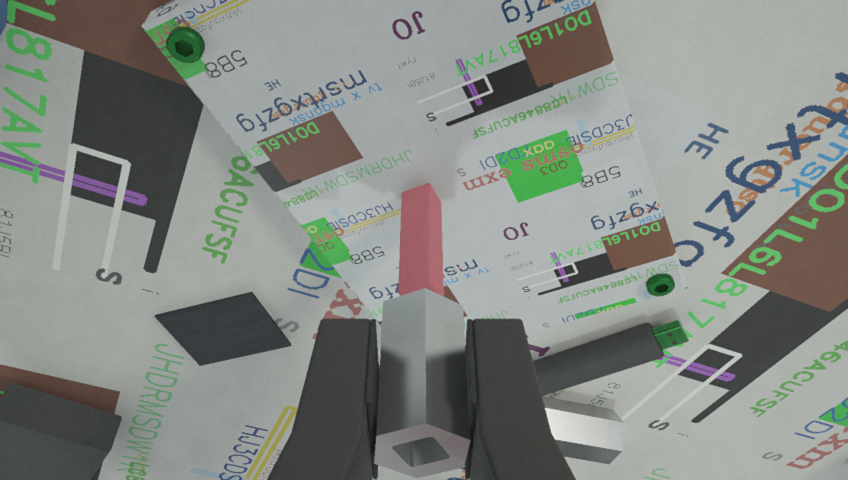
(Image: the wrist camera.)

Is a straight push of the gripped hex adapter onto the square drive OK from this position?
Yes. It's lined up and straight, so slide it straight on.

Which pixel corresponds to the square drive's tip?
[421, 300]

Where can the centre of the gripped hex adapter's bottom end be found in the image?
[421, 317]

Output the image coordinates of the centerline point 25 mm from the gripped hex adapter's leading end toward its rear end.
[421, 448]

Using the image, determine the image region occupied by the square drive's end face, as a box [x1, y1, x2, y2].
[401, 286, 441, 313]

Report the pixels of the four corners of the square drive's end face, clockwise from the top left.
[401, 295], [428, 286], [441, 304], [414, 313]

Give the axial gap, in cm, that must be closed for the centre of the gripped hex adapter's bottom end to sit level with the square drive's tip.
0.39 cm

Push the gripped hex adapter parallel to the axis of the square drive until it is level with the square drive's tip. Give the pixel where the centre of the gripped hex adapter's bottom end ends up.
[421, 300]
